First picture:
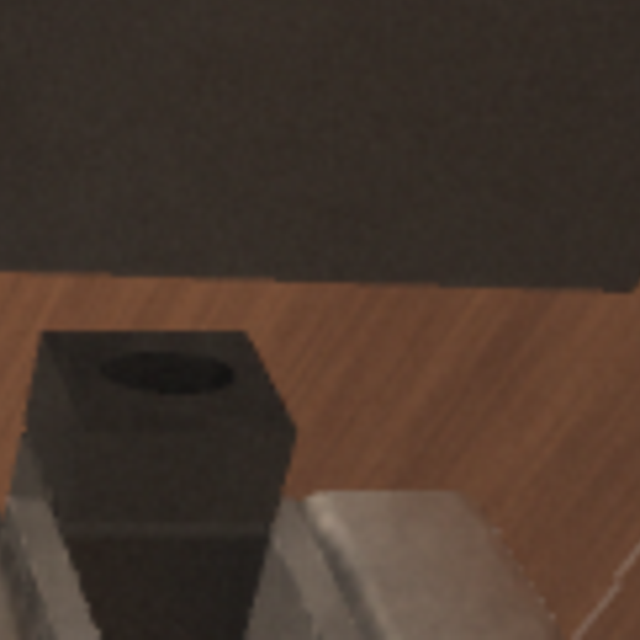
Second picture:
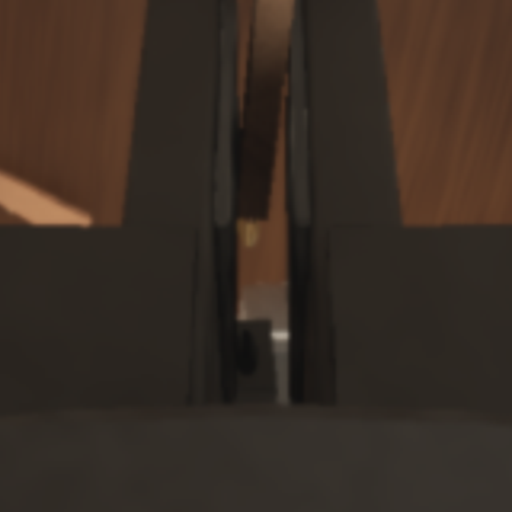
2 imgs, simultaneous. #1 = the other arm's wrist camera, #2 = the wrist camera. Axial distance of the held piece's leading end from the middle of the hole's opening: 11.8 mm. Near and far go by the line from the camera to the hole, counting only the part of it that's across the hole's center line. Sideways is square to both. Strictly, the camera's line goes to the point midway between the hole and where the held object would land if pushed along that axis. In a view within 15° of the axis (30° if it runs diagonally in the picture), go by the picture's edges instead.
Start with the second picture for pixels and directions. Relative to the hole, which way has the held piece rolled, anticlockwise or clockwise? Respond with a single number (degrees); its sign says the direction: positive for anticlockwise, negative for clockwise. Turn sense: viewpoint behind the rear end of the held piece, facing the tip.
-4
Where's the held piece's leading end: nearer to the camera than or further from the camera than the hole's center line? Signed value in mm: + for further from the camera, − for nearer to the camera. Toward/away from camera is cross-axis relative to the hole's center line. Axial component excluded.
6
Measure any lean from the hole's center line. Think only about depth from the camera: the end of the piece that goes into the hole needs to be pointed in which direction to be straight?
Away from the camera
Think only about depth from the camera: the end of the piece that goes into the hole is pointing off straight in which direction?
Toward the camera
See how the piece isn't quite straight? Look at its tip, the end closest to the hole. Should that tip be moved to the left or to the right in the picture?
Right
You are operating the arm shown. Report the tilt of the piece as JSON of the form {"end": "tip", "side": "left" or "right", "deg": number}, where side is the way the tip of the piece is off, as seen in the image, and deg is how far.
{"end": "tip", "side": "left", "deg": 3}
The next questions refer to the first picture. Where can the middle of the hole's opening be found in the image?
(168, 372)
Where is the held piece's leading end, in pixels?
(370, 174)
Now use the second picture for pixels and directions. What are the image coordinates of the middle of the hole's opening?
(245, 352)
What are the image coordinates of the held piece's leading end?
(248, 228)
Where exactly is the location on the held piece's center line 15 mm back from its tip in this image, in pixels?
(261, 109)
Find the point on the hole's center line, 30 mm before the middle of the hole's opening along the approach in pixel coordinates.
(251, 136)
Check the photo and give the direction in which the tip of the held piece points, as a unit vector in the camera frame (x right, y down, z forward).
[-0.08, 0.77, 0.64]
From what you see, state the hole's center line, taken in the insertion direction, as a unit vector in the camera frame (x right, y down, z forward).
[-0.03, 0.74, 0.67]
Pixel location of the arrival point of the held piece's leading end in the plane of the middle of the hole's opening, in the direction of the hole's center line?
(246, 304)
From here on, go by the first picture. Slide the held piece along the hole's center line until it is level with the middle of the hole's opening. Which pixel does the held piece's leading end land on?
(316, 380)
